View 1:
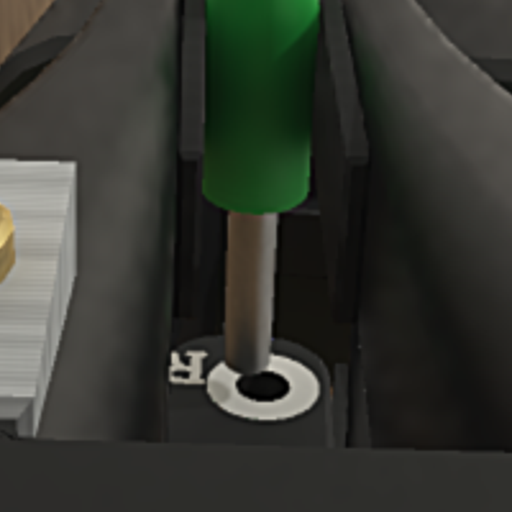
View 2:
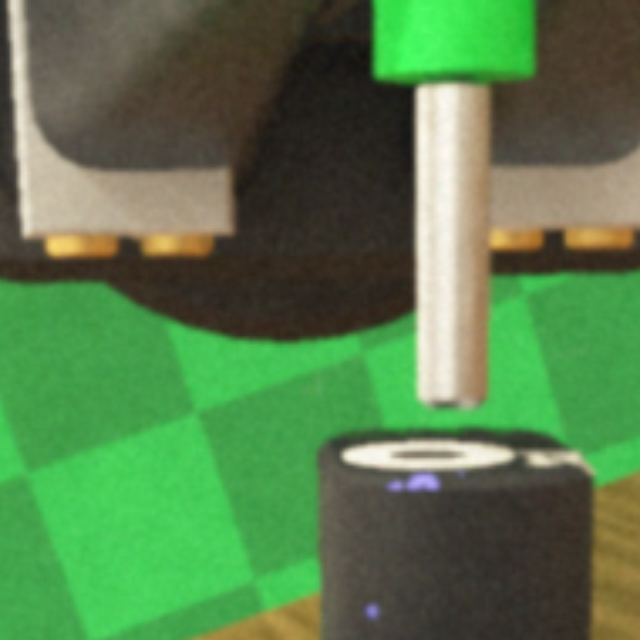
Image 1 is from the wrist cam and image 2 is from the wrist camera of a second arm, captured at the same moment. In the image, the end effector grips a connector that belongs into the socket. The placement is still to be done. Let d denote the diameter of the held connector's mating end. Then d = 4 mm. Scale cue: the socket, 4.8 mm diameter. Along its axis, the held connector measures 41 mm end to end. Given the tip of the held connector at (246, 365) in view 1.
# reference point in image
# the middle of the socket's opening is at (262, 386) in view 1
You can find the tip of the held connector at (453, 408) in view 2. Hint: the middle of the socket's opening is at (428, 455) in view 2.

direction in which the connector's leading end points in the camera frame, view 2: [0.01, 0.97, 0.25]
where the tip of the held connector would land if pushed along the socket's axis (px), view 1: (245, 390)
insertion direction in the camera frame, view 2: [0.01, 0.95, 0.30]
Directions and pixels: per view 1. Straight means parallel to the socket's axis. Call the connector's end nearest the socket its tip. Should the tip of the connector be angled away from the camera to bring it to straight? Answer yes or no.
no
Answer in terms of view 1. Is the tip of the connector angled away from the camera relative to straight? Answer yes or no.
yes
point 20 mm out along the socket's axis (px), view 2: (427, 85)
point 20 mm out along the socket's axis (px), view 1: (274, 183)
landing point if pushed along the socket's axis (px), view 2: (453, 453)
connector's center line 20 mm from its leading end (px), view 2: (454, 38)
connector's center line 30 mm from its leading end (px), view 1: (260, 52)
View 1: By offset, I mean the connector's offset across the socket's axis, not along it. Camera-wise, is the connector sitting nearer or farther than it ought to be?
nearer
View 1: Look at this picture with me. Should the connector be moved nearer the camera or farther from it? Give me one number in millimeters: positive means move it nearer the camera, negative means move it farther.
-0.8 mm
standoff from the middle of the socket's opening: 2.5 mm
